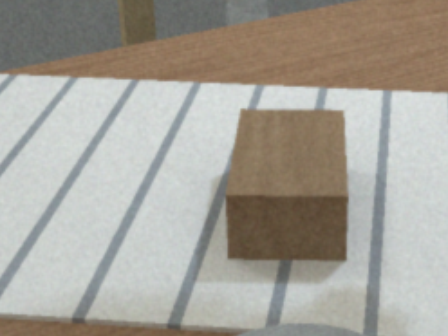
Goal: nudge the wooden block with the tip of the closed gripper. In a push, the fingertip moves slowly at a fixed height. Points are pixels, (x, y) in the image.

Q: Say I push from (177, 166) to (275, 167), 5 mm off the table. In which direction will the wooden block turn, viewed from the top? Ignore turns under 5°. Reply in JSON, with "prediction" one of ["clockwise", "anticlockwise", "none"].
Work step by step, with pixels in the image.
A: In the image, it goes mostly right.
The center of mass is at (289, 179). Projected to the push's height, it's at (289, 201).
The push's line passes above the center of mass.
Pushing right, above the center of mass, turns it clockwise.
Answer: {"prediction": "clockwise"}
